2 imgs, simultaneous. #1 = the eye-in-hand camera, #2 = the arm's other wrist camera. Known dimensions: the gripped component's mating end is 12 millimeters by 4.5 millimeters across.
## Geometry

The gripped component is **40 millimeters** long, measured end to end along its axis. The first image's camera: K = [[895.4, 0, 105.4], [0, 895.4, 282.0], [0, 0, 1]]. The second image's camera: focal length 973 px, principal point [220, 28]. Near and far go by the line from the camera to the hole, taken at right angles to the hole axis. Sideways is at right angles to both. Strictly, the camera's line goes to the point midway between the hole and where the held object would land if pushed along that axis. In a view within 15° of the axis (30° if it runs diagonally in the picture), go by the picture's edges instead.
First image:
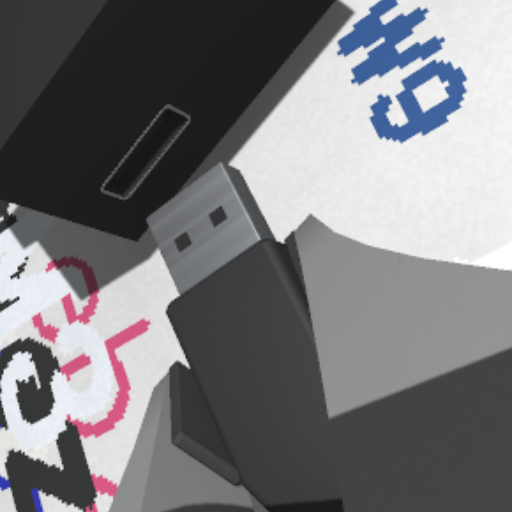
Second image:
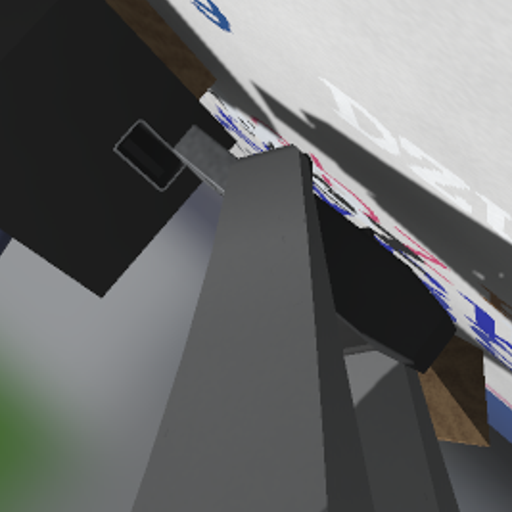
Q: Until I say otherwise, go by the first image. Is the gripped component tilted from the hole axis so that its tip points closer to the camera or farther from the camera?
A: closer
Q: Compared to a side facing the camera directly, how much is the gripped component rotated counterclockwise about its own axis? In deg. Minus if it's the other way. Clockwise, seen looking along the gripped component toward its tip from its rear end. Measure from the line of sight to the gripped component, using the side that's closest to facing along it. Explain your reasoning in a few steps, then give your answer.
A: Across its tip, its midline runs from [154, 222] to [230, 164]
Square to the camera, that would run from [146, 216] to [237, 171]
So it's rolled about 23° counterclockwise
=> 23
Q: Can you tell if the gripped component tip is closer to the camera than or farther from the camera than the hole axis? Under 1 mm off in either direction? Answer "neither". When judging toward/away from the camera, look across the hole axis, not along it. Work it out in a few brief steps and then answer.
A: The first image: tip at [191, 194], hole at [145, 154]
The second image: tip at [197, 151], hole at [151, 156]
Let g be the gap along the axis, d the offset away from the first image's camera, and s the offset to the right in the first image
s ≈ 0.8 mm
In the first image it looks 7.2 mm out along the axis: 0.8 g + 0.6 d = 7.2
In the second image it looks -4.5 mm across the axis (down is positive): -0.96 d - 0.28 s = -4.5
Solving: g = 5.7 mm, d = 4.5 mm
=> farther
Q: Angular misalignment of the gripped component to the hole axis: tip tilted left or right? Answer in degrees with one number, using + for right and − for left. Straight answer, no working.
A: 14
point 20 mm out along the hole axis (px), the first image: [245, 265]
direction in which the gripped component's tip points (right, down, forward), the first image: [-0.35, -0.84, 0.42]
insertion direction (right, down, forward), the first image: [-0.51, -0.67, 0.54]
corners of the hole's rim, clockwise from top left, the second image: [139, 120], [185, 164], [162, 190], [115, 148]
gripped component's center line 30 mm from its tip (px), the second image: [369, 291]
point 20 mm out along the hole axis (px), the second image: [238, 230]
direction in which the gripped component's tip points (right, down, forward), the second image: [-0.70, -0.49, 0.52]
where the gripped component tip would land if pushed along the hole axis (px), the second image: [173, 133]
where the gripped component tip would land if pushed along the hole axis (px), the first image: [165, 165]
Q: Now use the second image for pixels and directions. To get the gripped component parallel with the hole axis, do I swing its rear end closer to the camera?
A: yes
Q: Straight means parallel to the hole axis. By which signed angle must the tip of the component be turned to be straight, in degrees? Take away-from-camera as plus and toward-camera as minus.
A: +15°
